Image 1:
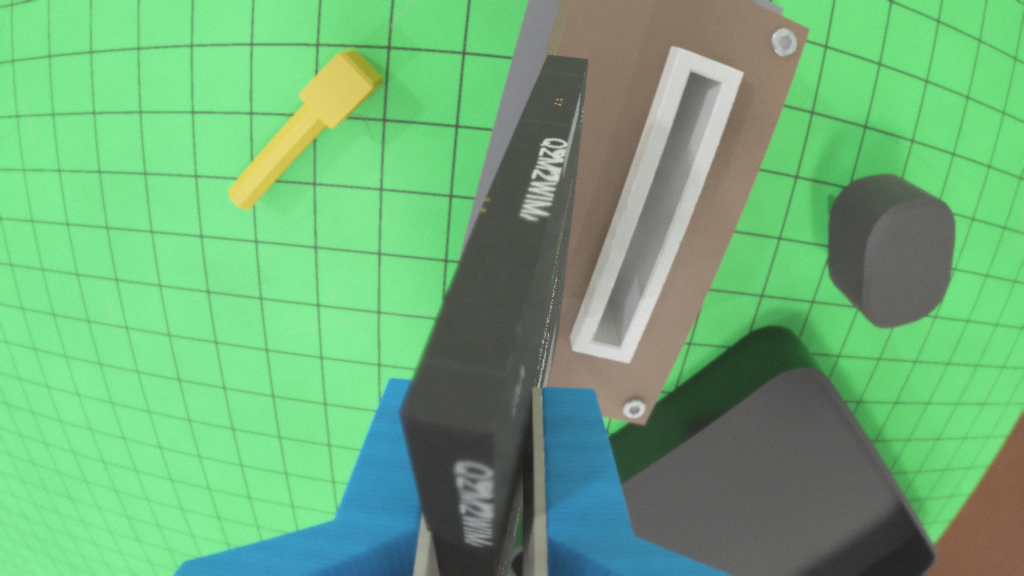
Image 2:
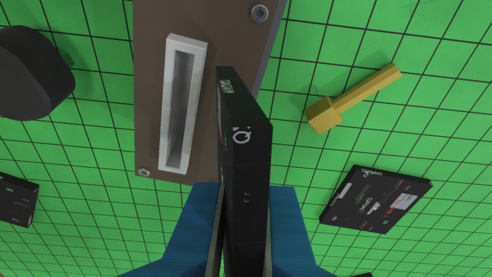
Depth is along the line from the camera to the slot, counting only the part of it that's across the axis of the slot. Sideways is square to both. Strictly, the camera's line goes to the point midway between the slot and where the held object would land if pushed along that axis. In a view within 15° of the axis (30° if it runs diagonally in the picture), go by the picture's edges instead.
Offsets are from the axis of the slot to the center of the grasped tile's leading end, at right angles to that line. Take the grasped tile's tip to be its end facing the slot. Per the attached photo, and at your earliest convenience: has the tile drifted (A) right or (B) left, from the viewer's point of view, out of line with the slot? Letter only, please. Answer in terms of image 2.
A
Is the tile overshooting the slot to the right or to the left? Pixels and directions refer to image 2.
right
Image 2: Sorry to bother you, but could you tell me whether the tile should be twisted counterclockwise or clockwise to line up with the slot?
Clockwise
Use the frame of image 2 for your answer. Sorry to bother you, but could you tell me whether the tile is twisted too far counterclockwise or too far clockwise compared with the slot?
Counterclockwise
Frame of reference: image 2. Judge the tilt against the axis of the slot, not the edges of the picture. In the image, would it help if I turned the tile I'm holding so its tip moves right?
Yes
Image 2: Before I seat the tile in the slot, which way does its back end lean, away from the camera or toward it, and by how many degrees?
Toward the camera, by 18.7 degrees.
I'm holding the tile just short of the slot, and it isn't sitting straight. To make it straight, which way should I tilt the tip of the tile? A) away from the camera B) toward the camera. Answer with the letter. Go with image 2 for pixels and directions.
B
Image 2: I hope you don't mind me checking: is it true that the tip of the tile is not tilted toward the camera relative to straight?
Yes
